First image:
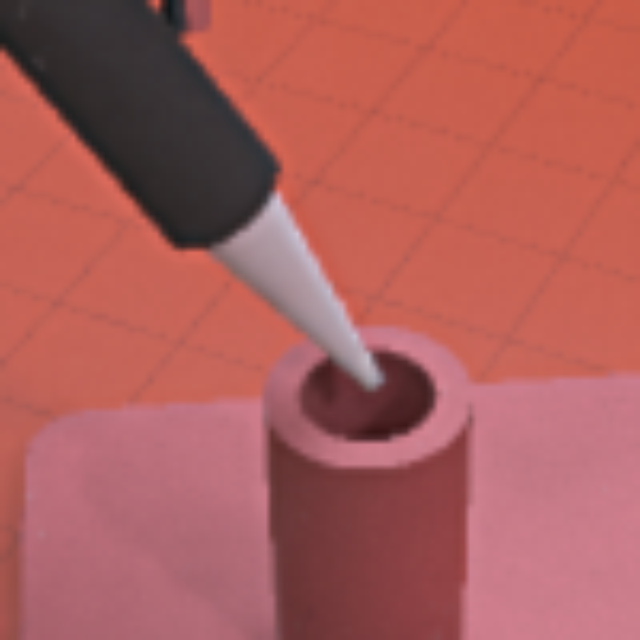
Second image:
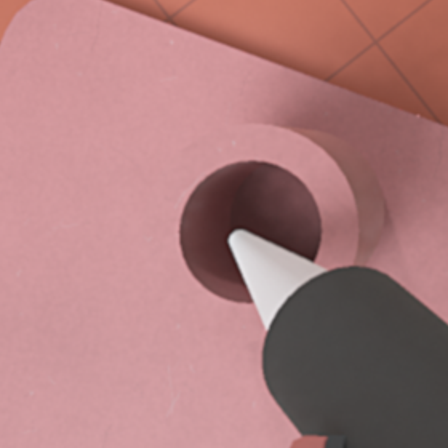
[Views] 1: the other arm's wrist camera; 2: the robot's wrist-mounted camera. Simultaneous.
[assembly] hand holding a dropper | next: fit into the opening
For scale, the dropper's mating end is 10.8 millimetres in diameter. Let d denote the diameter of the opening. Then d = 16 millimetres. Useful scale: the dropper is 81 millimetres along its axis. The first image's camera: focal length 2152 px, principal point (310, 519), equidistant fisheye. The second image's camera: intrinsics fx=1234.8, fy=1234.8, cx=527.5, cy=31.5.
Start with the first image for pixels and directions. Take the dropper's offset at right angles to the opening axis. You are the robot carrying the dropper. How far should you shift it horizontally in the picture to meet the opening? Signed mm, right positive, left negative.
-1 mm
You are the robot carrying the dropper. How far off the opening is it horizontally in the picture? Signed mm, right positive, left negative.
+1 mm
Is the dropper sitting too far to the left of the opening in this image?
No
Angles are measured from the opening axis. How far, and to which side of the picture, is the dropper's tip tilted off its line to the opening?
32° to the right
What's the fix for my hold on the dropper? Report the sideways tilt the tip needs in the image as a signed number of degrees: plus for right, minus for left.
-32°
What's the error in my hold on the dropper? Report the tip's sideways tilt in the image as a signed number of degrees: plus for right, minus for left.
32°
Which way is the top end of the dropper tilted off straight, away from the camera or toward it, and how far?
Away from the camera, 2 degrees
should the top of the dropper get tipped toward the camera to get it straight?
yes
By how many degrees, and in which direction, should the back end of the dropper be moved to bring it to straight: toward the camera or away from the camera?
2°, toward the camera
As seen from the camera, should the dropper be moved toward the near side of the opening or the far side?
near
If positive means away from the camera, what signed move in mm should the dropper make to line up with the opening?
-1 mm
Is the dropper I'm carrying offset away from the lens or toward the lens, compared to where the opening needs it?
It's offset away from the lens.
